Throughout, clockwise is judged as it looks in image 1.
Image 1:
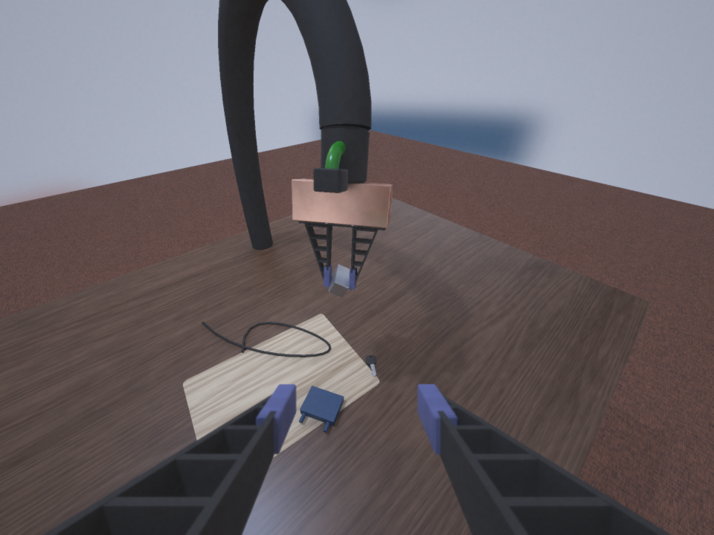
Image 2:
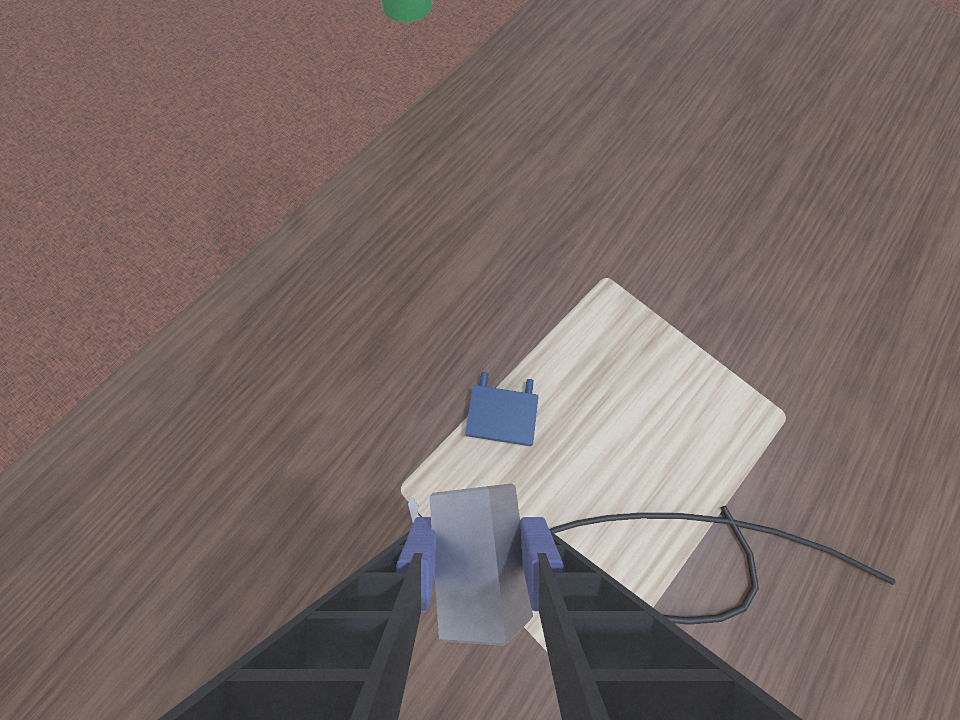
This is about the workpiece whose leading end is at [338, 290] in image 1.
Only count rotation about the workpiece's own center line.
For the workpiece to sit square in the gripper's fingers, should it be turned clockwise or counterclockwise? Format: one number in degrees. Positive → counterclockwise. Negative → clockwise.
27
